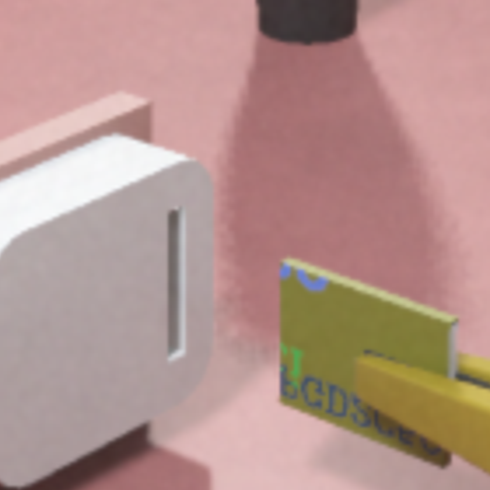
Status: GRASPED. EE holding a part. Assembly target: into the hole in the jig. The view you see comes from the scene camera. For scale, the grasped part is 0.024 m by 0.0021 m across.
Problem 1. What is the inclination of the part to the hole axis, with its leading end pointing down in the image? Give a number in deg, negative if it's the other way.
0
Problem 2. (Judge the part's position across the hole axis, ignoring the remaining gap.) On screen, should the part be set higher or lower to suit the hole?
higher
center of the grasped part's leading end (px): (283, 330)
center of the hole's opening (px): (176, 284)
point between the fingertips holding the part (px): (370, 365)
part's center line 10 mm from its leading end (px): (334, 350)
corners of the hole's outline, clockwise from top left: (170, 215), (182, 209), (182, 351), (170, 357)
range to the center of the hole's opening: 44.4 cm
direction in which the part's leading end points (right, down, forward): [-0.72, -0.29, 0.64]
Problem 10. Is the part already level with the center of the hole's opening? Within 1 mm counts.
no
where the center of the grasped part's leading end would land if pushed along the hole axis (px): (173, 290)
